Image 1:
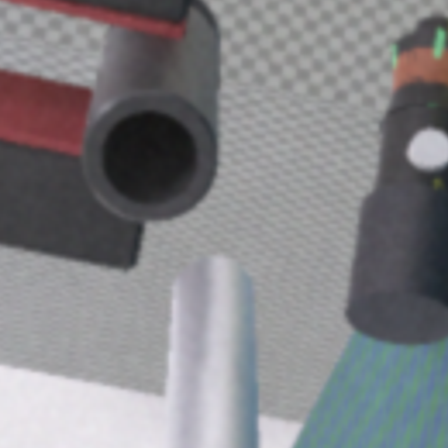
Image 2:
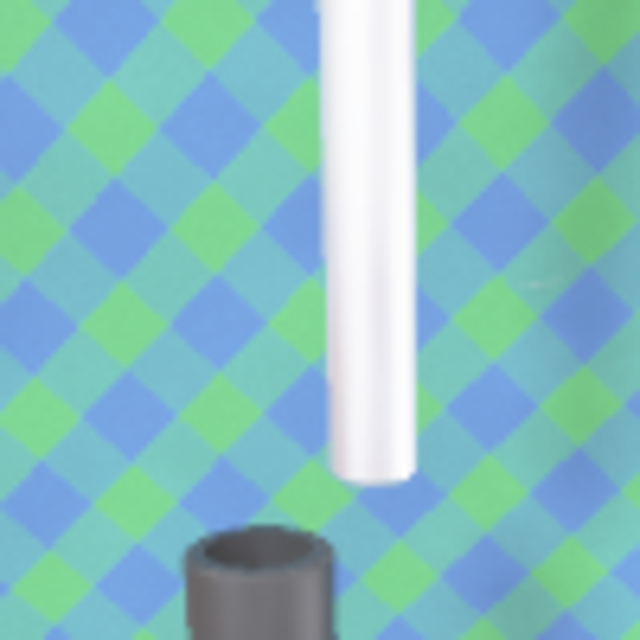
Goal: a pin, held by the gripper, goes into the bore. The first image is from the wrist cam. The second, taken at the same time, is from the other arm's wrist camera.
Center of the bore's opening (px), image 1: (149, 158)
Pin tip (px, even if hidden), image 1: (214, 290)
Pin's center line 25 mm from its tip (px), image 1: (212, 415)
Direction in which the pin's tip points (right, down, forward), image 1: [0.01, -0.49, 0.87]
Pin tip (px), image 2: (373, 477)
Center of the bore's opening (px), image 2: (258, 549)
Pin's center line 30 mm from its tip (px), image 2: (368, 84)
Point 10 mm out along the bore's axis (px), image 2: (252, 423)
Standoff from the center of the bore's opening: 2.9 mm
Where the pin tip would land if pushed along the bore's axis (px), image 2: (374, 512)
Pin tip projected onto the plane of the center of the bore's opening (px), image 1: (214, 278)
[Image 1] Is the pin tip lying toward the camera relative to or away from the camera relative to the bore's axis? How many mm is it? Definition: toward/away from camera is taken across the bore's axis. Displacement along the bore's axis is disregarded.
Away, 10.6 mm
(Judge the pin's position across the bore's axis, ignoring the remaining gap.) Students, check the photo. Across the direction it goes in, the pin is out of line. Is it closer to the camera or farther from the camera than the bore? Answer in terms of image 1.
Farther
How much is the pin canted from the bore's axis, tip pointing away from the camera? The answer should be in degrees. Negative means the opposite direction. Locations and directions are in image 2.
0
